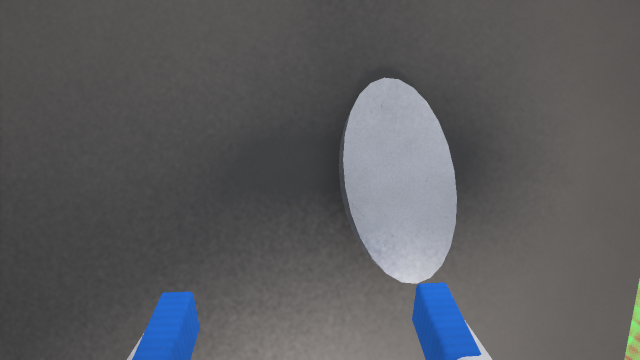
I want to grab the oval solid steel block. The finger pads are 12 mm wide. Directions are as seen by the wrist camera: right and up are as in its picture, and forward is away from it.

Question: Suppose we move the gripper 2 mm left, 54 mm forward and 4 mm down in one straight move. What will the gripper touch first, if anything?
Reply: The oval solid steel block

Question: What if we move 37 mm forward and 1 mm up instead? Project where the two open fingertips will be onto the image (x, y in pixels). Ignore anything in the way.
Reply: (227, 275) and (390, 270)

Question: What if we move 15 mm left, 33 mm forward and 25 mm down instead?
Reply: (185, 346) and (354, 339)

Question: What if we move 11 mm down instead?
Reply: (197, 349) and (413, 340)

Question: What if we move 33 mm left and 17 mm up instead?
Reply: (82, 252) and (302, 245)

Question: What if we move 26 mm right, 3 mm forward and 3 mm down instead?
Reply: (285, 317) and (494, 309)

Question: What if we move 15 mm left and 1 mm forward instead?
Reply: (145, 309) and (361, 301)

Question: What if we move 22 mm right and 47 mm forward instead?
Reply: (286, 272) and (438, 266)
